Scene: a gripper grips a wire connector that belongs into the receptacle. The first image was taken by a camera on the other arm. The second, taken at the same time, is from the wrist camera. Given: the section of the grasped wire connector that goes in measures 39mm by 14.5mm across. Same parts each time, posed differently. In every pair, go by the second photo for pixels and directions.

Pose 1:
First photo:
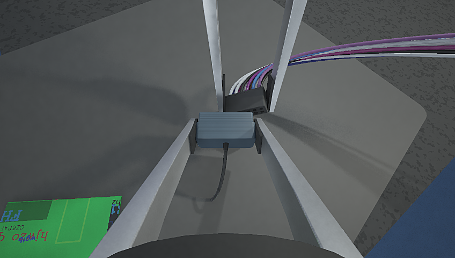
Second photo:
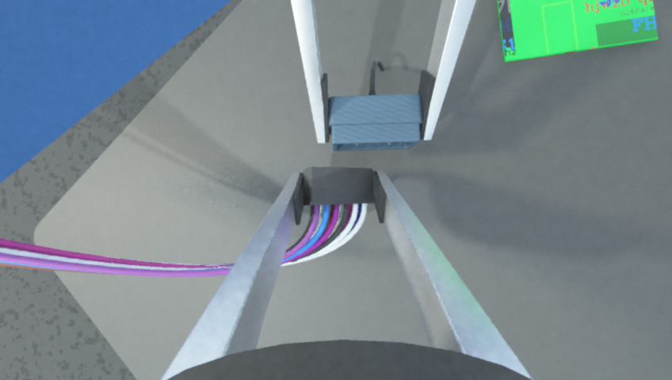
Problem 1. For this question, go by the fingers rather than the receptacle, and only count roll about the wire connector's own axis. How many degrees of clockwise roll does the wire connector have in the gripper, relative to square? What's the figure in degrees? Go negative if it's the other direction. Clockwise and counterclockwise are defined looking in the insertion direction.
24

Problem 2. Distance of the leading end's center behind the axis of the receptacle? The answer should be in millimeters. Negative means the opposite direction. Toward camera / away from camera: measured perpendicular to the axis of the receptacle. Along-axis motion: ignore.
10.1

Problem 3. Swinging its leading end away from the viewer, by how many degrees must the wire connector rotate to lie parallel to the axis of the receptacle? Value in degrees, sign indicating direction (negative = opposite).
0

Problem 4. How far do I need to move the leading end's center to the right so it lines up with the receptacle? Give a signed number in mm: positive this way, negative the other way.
20.3

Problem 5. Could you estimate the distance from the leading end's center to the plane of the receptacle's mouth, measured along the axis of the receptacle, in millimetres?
10.4 mm

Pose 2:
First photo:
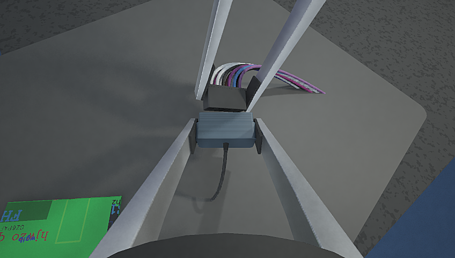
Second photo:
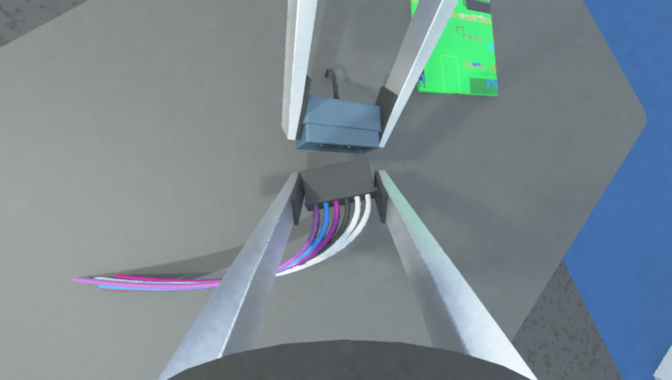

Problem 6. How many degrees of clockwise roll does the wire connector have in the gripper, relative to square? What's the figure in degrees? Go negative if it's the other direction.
-1

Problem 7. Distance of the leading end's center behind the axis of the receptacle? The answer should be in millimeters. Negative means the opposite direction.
5.6

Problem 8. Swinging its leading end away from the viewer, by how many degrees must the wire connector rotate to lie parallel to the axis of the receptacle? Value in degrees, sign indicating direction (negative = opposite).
-15

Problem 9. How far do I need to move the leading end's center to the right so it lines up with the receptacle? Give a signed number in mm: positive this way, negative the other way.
2.2

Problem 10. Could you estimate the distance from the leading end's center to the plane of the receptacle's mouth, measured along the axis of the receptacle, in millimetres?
11.1 mm

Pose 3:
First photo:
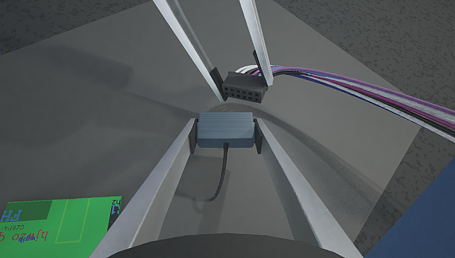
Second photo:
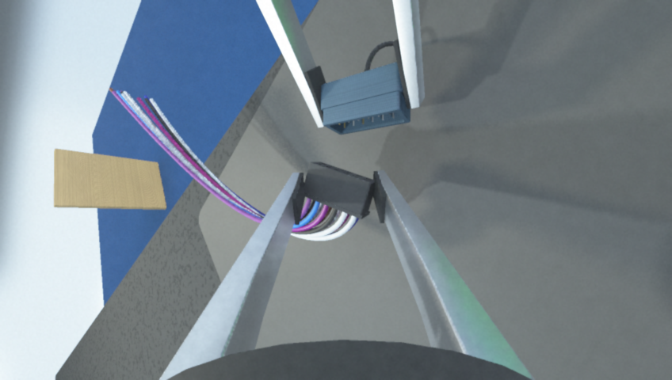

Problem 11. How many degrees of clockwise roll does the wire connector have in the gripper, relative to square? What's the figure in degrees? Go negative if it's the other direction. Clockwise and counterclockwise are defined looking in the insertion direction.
-25

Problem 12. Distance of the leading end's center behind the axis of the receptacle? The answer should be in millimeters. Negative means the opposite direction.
7.8

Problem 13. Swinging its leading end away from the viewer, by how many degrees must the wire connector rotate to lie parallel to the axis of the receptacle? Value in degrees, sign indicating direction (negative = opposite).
19

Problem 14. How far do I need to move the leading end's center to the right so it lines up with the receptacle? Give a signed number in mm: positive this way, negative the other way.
12.4

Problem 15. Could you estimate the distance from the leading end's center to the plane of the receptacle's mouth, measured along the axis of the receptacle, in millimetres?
25.3 mm
